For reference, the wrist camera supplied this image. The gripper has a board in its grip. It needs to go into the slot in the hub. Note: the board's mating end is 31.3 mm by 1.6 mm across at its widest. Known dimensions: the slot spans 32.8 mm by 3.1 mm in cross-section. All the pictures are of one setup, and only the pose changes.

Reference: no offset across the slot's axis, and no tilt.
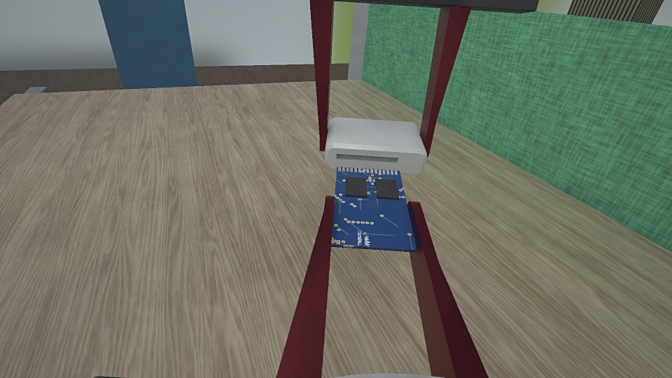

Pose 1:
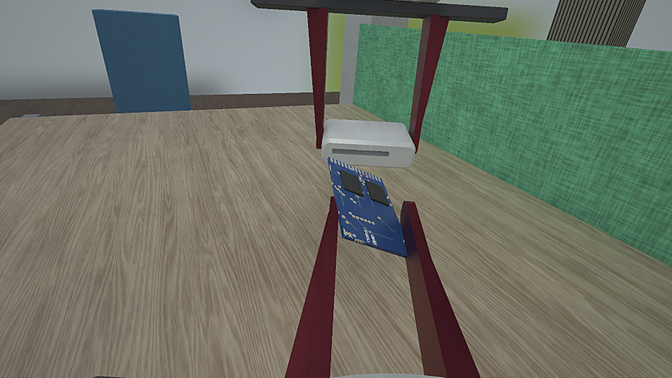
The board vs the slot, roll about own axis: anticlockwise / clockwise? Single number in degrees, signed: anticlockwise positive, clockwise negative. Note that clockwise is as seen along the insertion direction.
-26
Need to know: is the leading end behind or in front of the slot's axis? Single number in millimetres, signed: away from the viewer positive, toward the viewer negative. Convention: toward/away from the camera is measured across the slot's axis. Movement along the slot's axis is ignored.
-3.3
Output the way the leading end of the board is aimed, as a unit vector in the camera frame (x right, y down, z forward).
[-0.13, -0.59, 0.80]

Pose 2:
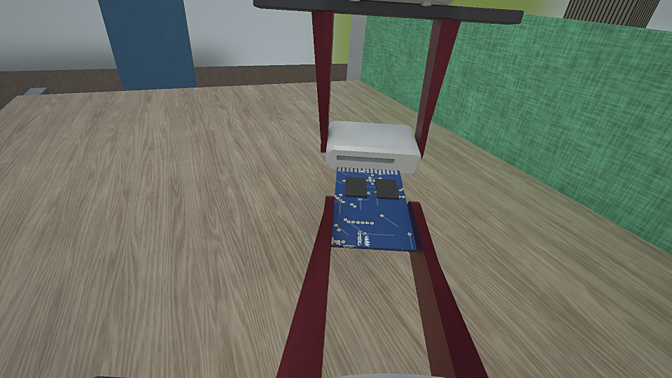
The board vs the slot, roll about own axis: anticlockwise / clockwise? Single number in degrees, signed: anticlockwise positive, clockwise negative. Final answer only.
0
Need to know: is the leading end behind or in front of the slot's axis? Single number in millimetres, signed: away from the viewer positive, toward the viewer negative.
-6.7
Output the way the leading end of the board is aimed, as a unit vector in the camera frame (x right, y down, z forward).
[0.04, -0.58, 0.81]
